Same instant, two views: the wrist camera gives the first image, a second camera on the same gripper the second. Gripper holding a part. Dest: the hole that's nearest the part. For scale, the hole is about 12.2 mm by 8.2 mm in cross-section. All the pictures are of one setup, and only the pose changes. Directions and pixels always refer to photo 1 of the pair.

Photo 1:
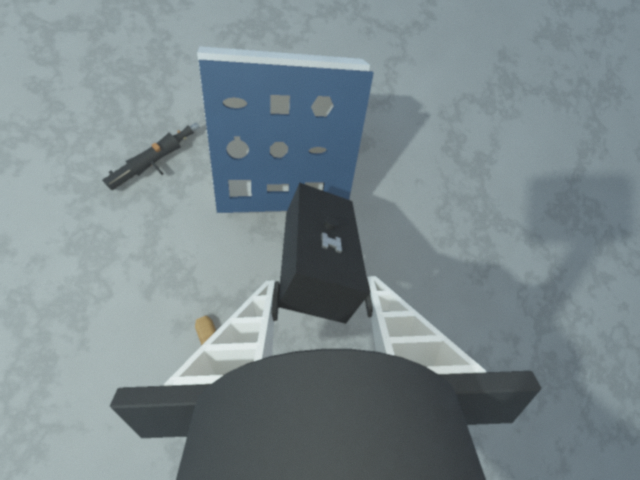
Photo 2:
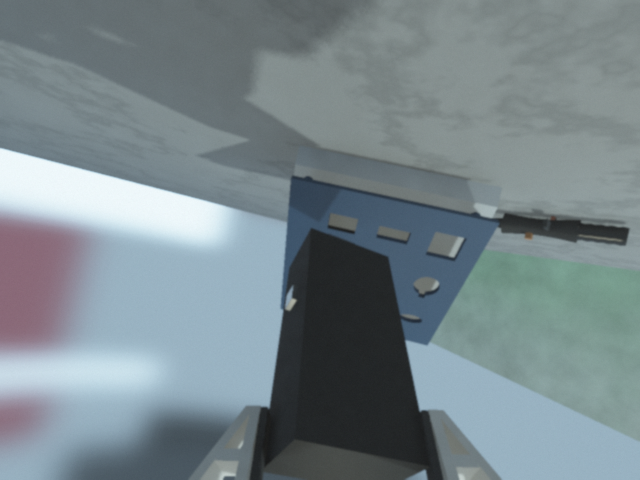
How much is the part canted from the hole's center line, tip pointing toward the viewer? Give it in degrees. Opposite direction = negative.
-4
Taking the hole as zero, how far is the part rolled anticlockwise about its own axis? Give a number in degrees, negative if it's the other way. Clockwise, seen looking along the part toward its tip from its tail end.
-17
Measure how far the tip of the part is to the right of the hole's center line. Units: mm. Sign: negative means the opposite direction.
0.6
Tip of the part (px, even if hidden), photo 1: [318, 197]
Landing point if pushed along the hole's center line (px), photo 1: [314, 185]

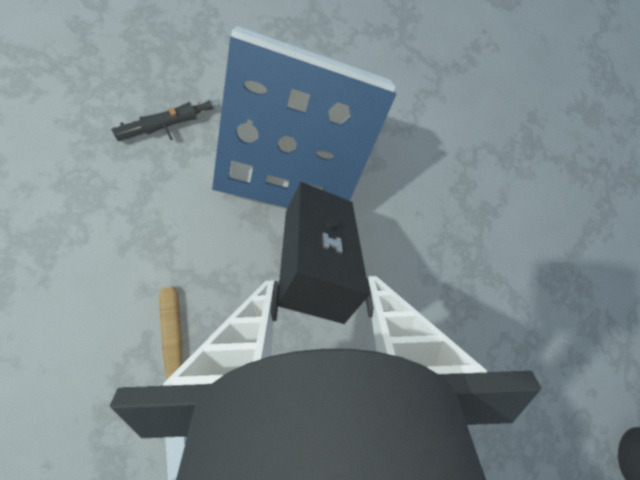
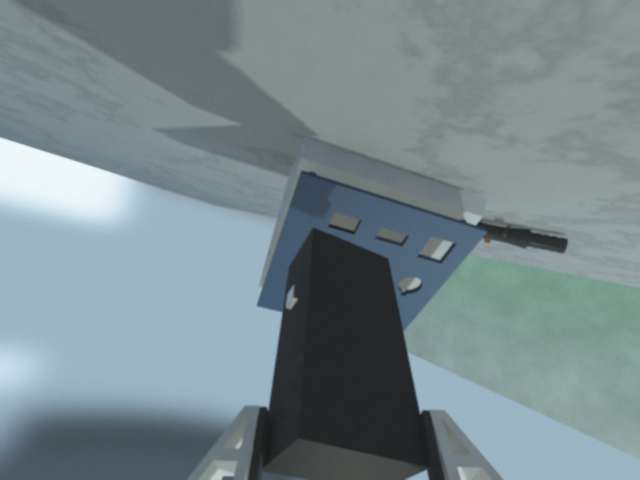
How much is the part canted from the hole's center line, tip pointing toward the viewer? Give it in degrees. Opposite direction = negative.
0
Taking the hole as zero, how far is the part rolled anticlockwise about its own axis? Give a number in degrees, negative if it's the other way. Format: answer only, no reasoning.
-8
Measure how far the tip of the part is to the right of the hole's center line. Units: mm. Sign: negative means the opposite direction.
3.2
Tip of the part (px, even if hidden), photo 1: [318, 196]
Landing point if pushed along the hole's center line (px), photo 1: [318, 187]

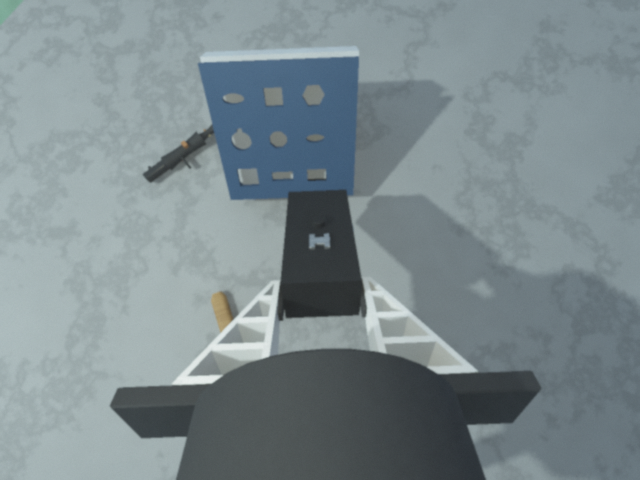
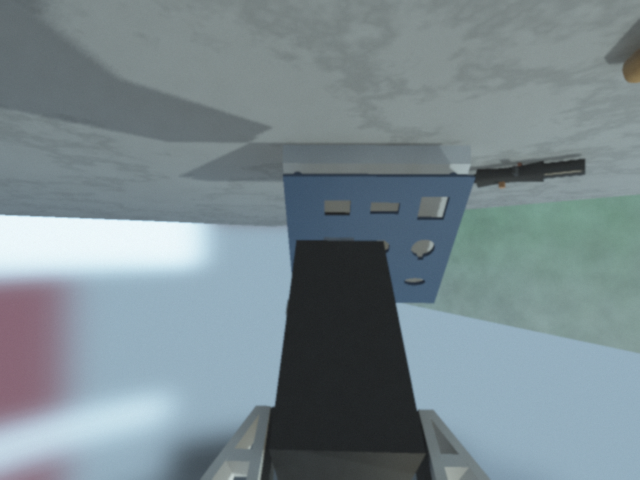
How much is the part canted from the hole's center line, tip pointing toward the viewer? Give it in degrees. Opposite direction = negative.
0
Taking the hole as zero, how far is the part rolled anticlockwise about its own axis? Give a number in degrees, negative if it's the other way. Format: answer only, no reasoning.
0
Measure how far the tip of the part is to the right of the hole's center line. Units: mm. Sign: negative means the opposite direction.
0.0
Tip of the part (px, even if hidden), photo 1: [317, 197]
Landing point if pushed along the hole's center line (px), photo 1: [316, 175]
